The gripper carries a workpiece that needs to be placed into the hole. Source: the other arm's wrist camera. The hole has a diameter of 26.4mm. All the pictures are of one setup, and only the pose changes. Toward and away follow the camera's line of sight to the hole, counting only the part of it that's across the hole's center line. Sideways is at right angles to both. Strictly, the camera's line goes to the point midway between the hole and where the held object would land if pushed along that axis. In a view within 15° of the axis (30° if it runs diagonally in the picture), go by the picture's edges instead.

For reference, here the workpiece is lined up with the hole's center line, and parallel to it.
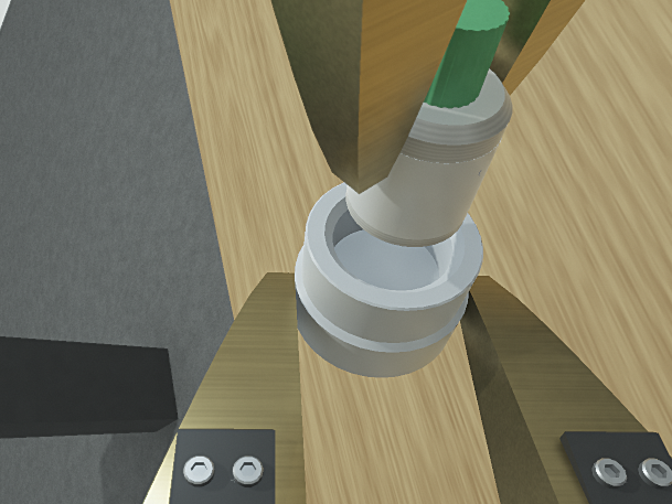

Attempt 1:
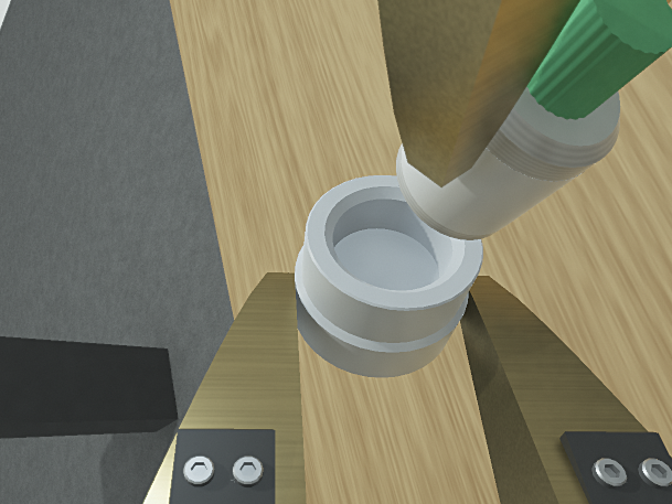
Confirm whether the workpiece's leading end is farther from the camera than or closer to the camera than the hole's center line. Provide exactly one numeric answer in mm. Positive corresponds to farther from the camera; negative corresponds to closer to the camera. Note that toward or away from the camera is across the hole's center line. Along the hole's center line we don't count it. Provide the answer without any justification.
-1.1
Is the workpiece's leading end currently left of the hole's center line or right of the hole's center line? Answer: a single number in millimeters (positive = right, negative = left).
7.0

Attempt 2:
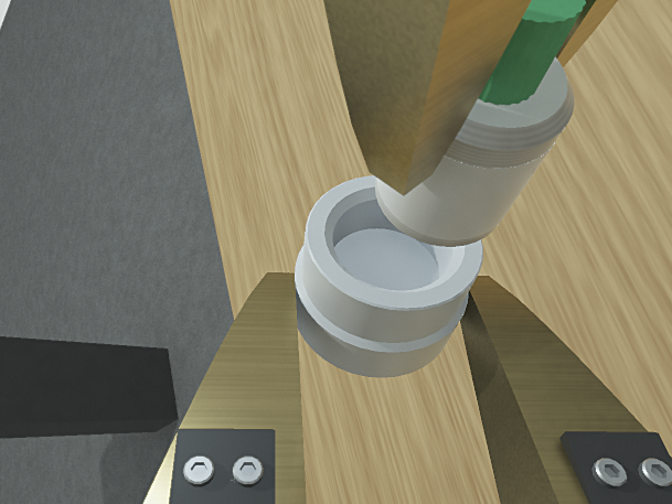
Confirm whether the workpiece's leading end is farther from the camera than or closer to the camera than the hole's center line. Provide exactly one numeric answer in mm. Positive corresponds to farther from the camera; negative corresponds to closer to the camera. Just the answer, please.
-3.4
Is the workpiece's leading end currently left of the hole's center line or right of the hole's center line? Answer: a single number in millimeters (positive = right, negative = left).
5.5

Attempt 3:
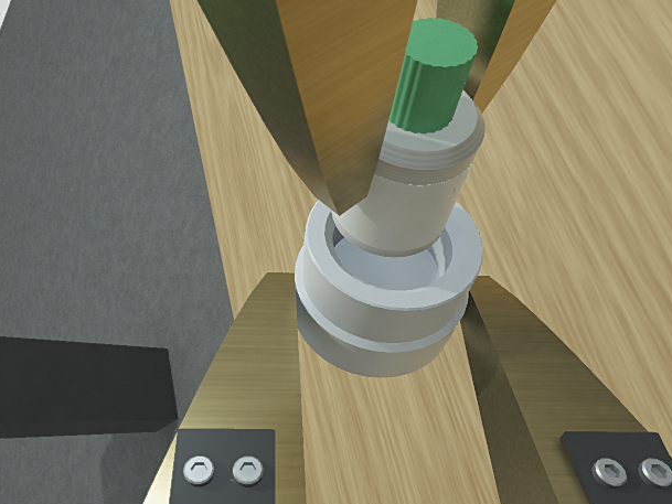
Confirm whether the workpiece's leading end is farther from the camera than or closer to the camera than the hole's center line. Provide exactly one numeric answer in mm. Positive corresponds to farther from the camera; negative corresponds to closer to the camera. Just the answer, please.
1.4
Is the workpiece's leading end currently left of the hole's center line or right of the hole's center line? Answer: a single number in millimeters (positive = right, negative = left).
-2.7

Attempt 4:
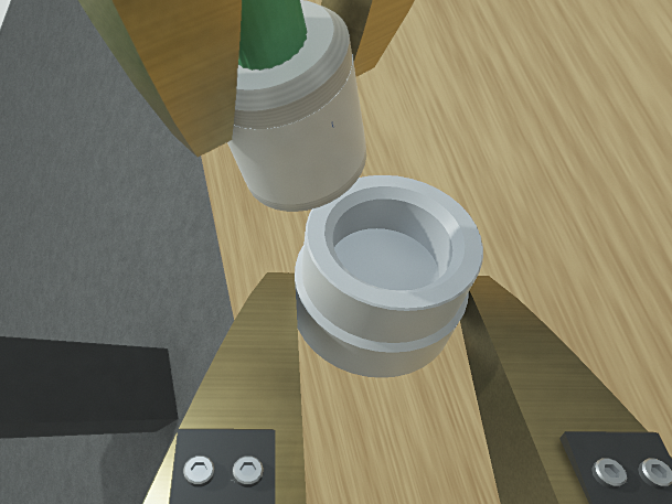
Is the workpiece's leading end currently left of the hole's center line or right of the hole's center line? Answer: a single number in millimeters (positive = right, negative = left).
-20.4

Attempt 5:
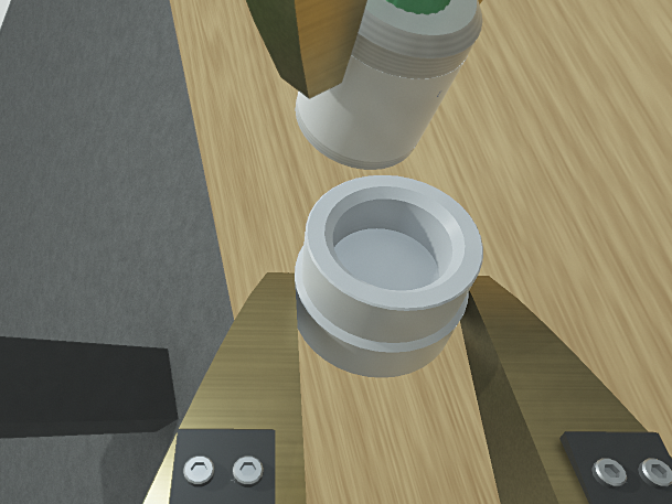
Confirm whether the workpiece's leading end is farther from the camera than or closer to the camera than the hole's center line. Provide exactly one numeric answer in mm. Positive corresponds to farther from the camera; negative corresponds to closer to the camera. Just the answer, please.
4.9
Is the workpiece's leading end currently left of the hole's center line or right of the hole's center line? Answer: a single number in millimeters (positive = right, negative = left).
-13.0

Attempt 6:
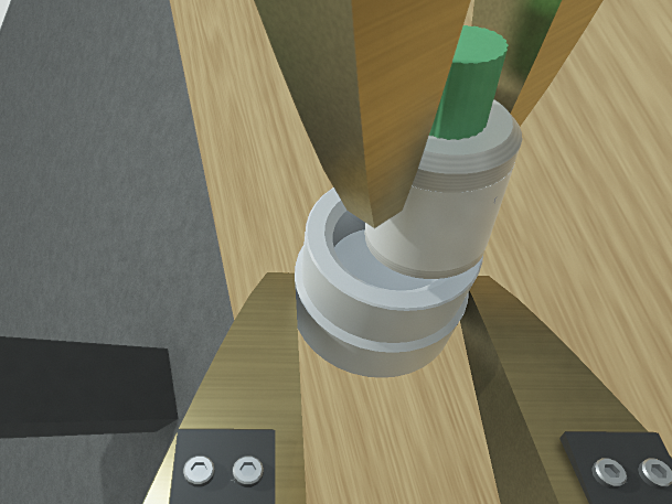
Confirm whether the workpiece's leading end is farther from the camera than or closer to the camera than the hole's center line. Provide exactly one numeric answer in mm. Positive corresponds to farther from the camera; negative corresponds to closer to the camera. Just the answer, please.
-3.7
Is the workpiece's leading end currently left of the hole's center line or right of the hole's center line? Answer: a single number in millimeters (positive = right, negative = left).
6.1

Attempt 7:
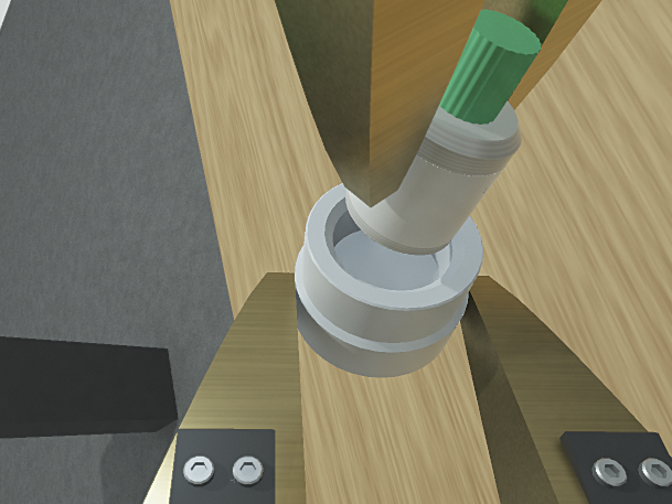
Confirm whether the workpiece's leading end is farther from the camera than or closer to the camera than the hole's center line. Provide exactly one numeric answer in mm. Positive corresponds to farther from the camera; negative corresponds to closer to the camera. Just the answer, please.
0.5
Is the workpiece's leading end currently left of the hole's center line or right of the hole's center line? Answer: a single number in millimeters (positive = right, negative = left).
-0.8
